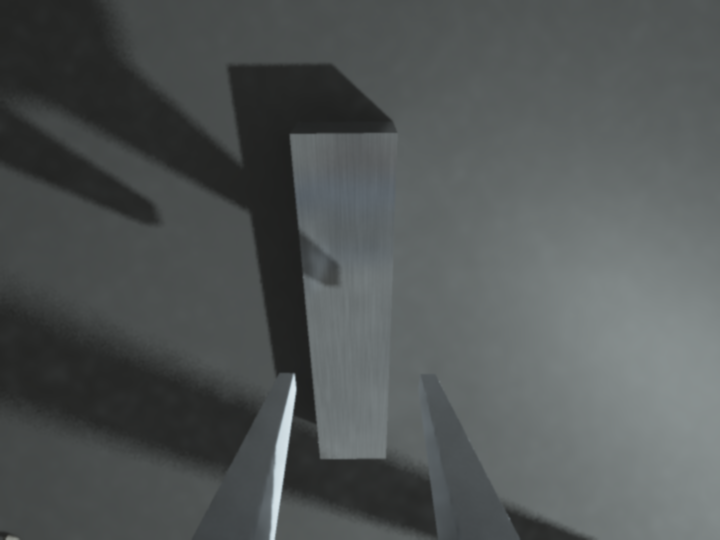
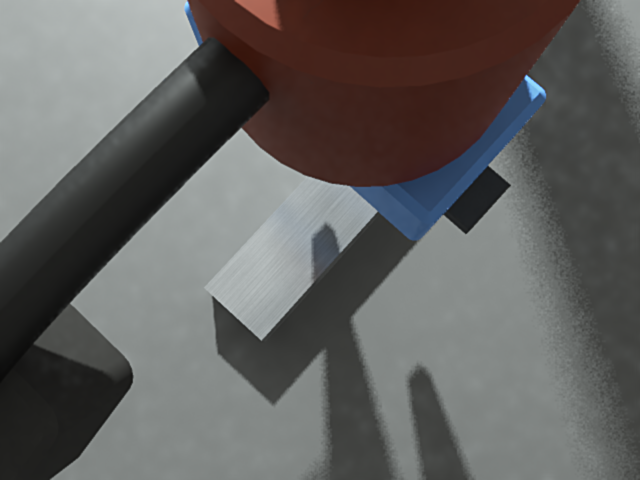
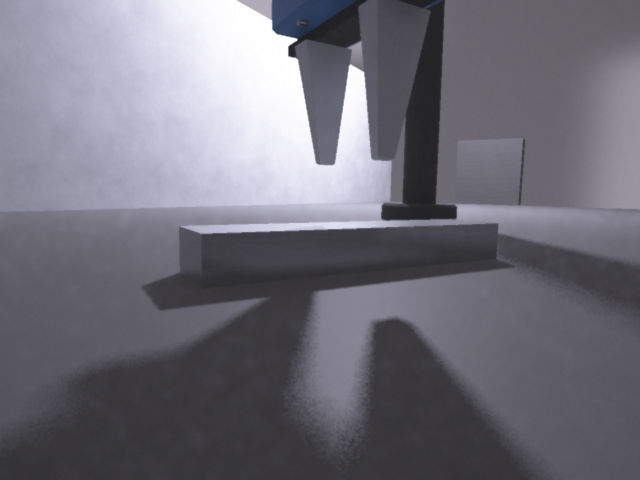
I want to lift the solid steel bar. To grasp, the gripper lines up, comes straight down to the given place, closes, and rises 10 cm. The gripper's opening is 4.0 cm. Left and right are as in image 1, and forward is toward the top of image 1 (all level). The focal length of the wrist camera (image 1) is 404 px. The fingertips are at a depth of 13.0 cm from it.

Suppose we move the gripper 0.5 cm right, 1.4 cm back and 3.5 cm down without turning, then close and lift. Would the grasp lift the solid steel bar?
No.

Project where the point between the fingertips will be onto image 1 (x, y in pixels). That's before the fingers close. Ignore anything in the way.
(369, 343)

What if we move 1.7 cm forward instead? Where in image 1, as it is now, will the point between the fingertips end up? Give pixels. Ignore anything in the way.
(357, 340)

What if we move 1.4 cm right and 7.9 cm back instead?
(390, 517)
